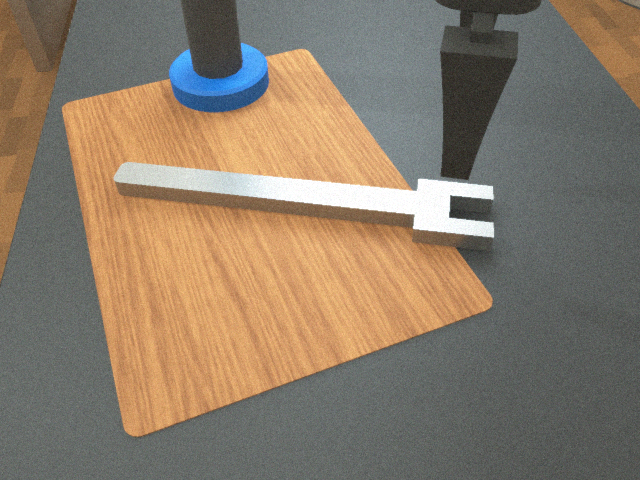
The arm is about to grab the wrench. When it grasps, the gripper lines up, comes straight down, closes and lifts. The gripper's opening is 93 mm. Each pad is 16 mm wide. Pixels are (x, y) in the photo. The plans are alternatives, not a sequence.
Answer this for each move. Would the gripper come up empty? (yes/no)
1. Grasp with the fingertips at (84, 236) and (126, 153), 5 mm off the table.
yes
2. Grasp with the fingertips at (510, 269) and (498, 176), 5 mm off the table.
yes
